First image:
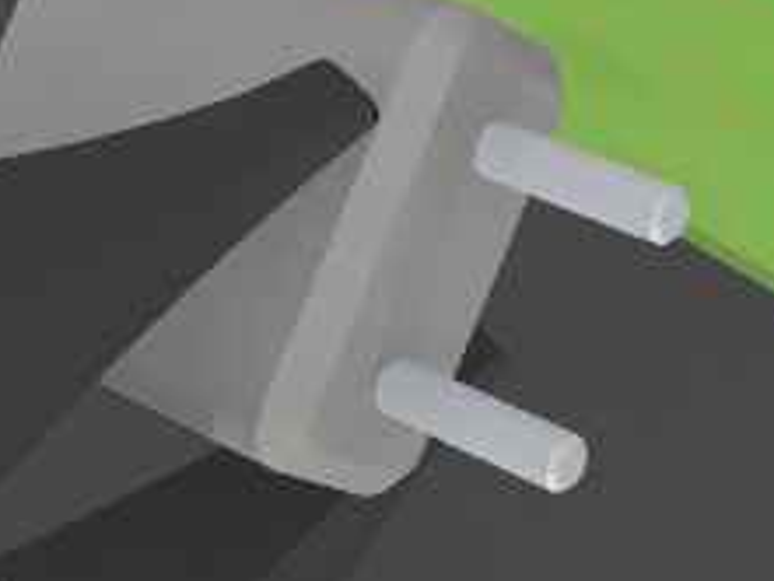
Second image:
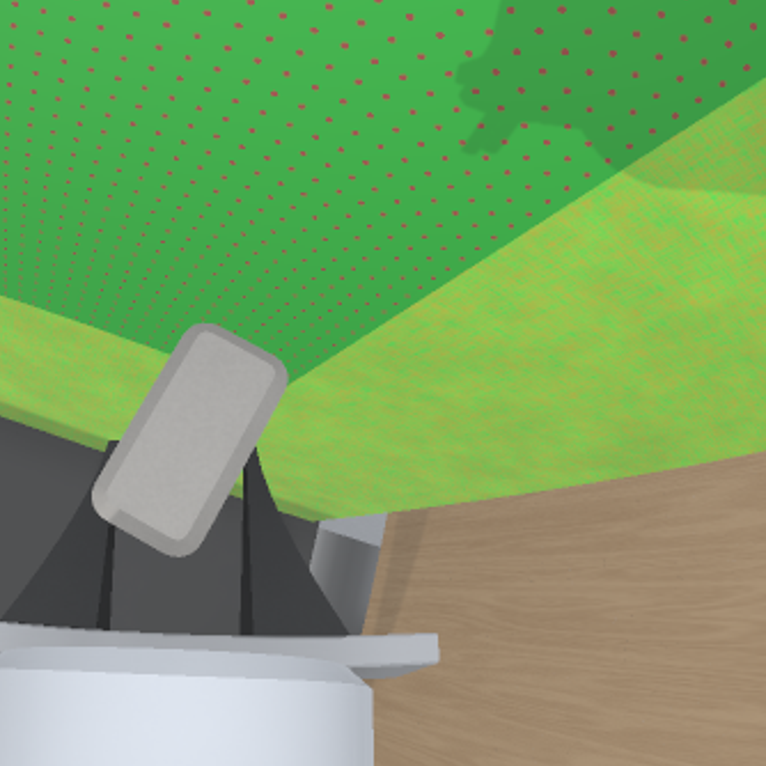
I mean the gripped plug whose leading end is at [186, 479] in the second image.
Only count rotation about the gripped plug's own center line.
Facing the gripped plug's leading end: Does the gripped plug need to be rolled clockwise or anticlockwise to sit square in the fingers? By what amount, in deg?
Clockwise, 27°

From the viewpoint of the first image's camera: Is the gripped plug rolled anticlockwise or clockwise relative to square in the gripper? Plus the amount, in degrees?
Anticlockwise, 27°

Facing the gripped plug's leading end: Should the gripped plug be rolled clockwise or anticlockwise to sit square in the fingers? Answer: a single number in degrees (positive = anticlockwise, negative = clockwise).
-27
